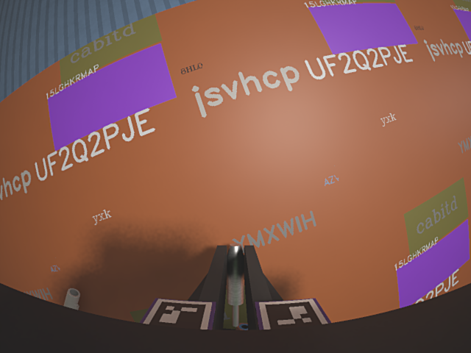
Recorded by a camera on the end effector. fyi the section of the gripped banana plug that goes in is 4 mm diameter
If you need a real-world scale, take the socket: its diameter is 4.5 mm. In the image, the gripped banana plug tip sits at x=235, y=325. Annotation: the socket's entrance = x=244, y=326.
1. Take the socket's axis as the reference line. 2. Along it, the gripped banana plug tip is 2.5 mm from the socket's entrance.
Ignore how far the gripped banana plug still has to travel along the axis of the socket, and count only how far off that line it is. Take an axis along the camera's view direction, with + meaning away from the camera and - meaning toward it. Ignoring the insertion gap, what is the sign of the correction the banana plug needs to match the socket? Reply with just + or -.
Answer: +
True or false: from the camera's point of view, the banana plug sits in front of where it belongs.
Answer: True
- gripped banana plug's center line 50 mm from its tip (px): x=235, y=251
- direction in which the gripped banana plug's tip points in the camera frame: [0.00, 1.00, 0.00]
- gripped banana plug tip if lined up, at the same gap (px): x=245, y=323
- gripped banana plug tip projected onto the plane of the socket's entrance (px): x=235, y=328
